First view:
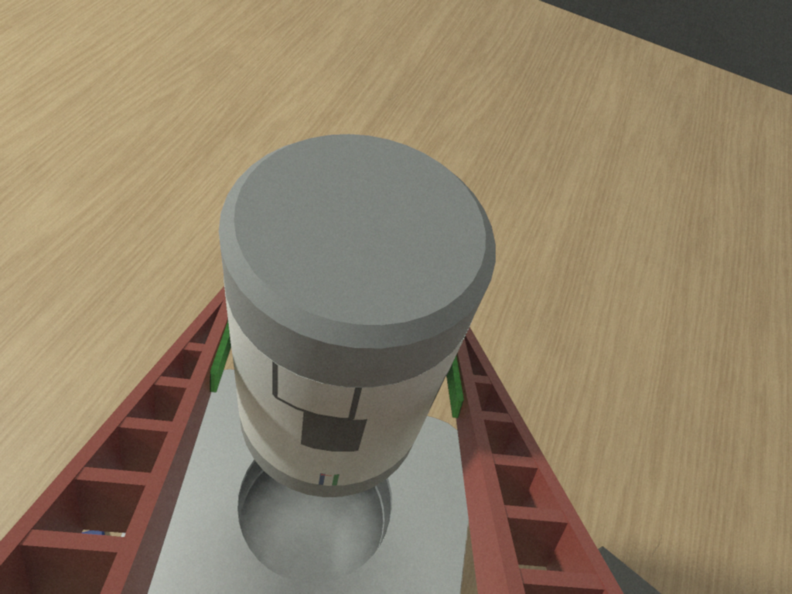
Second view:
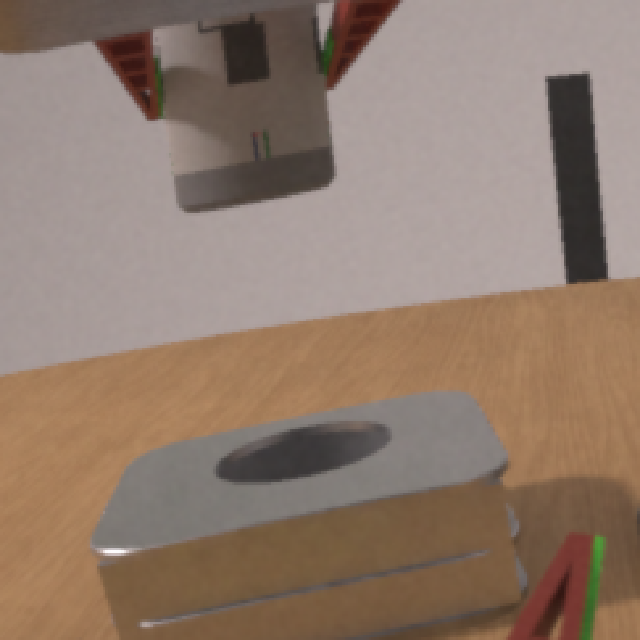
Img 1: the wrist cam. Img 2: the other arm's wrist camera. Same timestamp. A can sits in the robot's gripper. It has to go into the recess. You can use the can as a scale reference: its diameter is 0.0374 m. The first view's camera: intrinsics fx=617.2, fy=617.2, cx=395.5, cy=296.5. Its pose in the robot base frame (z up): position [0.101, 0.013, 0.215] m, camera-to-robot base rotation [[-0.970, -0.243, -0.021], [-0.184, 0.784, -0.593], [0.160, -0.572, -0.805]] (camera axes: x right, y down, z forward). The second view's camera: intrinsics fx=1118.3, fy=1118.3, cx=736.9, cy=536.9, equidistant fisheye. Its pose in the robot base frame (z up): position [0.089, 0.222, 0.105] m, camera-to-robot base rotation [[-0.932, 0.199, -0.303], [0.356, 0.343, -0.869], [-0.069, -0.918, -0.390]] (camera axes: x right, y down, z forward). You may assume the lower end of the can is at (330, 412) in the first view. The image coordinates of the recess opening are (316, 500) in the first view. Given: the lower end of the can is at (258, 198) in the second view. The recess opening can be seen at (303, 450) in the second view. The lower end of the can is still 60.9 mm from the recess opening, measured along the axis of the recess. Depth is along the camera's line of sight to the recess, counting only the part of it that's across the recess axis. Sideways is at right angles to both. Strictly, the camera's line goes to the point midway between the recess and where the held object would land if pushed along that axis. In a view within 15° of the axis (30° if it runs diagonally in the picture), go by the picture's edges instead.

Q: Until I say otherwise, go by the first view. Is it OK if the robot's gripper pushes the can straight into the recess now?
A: Yes. It's lined up and straight, so guide it straight in.

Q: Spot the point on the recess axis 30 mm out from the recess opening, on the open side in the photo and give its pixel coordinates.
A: (323, 463)

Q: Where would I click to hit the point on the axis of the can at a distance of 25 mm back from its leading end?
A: (340, 353)

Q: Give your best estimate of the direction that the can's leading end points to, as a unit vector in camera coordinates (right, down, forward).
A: [-0.16, 0.57, 0.81]

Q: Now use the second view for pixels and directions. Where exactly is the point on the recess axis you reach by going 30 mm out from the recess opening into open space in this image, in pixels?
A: (280, 328)

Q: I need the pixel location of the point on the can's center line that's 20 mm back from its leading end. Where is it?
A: (246, 113)

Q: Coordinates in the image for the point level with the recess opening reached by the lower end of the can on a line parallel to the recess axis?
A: (301, 450)

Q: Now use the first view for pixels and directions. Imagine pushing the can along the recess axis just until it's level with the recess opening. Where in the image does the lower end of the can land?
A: (315, 500)
